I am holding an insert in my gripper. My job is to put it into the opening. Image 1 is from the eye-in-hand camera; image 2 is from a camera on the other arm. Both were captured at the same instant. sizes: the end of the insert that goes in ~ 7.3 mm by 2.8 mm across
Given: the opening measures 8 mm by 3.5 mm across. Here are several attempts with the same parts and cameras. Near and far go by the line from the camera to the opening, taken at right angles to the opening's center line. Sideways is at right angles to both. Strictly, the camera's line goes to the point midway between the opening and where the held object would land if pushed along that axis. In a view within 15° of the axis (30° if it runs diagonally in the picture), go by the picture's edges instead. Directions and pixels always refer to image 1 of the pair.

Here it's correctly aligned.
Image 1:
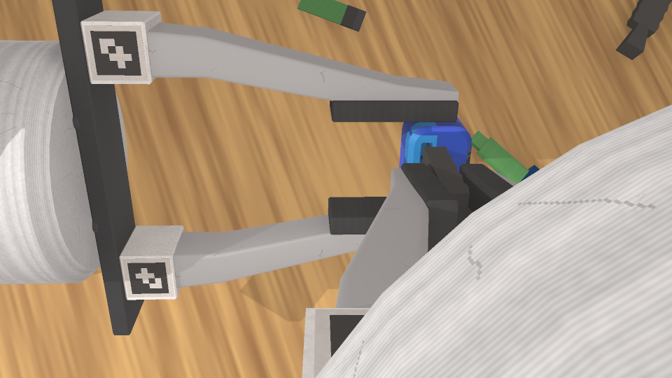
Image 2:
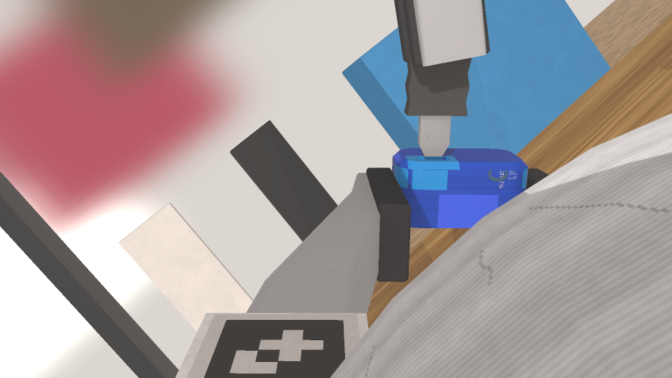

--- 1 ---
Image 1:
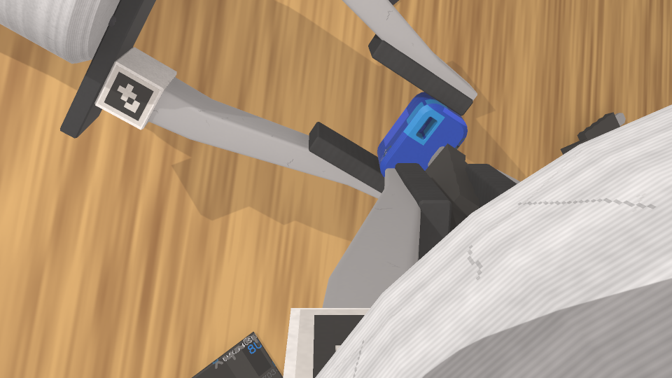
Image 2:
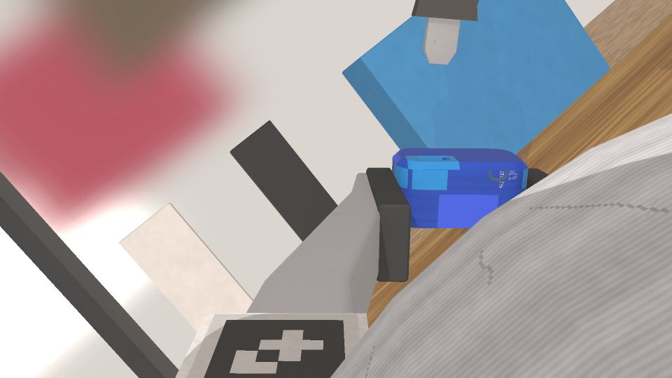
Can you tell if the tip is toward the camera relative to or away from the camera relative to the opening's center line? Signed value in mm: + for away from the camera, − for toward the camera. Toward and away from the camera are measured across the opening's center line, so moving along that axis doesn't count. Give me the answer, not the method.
0

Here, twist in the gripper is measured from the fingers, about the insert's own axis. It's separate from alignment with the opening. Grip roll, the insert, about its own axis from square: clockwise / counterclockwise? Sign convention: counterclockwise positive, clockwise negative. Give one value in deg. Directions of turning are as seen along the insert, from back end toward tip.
-31.9

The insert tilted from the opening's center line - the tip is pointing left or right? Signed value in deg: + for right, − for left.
+4.6

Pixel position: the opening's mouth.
[426, 128]

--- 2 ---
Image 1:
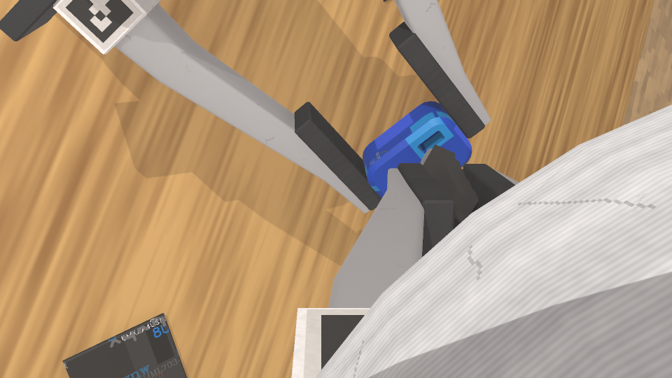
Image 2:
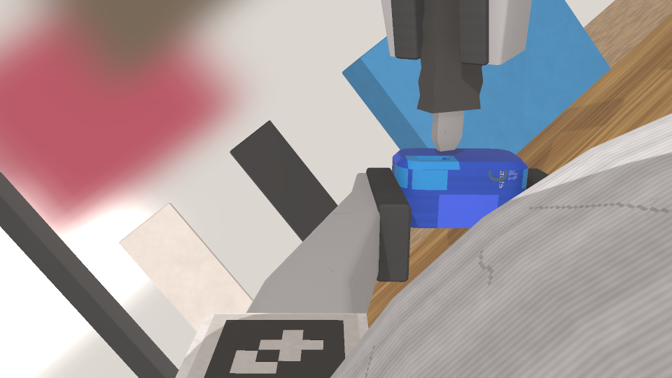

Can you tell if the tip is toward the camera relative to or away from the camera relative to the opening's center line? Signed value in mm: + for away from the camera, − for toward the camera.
+3

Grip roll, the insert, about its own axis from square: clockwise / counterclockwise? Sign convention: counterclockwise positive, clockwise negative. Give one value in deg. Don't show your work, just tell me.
-24.2

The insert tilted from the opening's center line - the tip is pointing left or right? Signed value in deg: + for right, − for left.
+0.4

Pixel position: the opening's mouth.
[431, 142]

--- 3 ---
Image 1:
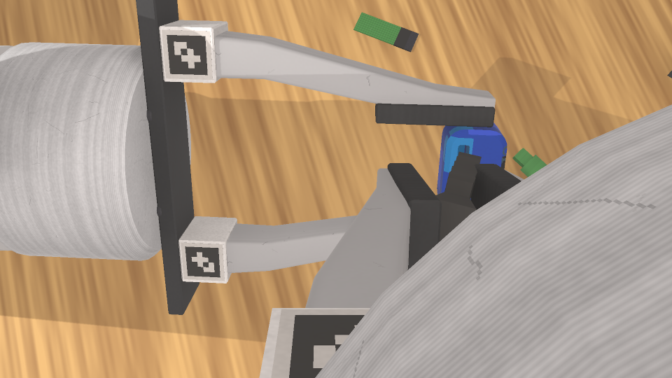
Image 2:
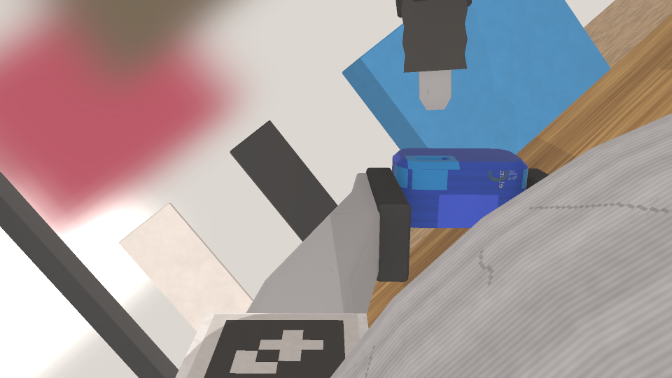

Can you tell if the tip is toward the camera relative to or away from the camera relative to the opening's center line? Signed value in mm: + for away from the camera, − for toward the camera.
0

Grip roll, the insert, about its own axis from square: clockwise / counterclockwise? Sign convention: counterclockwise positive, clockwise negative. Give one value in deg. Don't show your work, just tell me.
-9.3

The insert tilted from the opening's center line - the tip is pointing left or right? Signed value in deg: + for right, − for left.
+8.3

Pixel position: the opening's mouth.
[462, 157]
